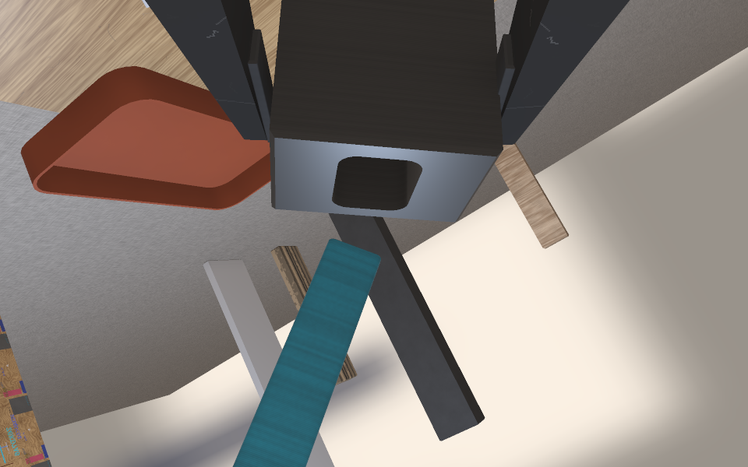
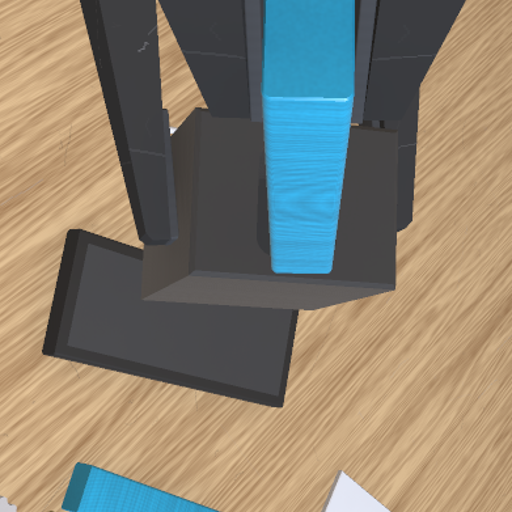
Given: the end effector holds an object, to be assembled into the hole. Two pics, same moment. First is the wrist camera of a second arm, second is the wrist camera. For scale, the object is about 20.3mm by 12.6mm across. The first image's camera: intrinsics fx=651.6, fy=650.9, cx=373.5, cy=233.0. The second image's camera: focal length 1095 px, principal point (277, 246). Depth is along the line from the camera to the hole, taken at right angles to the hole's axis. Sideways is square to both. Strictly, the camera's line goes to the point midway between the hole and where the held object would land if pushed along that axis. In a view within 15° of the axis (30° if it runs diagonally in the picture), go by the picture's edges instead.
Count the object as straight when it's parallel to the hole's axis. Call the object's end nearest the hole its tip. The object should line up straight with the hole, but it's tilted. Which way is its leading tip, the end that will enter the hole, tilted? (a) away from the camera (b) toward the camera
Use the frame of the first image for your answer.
a
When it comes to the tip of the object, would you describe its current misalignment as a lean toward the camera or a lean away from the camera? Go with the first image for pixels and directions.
Away
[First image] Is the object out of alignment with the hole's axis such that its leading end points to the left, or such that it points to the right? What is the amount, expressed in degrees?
Right, 17°
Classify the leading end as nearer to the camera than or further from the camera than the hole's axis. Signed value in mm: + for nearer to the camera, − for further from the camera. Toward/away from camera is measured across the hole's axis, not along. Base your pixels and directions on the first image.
-9
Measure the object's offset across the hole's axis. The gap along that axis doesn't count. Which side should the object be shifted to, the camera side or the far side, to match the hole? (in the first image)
The camera side, 9 mm.
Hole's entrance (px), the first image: (374, 185)
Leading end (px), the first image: (349, 266)
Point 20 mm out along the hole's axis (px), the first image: (373, 266)
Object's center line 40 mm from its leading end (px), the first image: (286, 427)
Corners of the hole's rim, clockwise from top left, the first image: (339, 154), (426, 162), (404, 211), (330, 206)
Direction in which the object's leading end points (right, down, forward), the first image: [0.30, -0.79, 0.53]
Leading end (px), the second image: (302, 227)
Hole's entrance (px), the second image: (297, 200)
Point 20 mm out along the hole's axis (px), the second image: (327, 183)
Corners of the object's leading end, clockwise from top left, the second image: (273, 181), (332, 182), (331, 274), (271, 273)
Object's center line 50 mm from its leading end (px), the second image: (305, 131)
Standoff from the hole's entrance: 17 mm
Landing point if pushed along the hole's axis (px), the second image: (278, 239)
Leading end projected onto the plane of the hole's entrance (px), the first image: (352, 200)
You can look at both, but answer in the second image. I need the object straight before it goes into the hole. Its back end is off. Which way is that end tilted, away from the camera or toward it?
Toward the camera.
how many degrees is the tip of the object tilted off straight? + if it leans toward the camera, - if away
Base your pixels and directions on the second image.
-11°
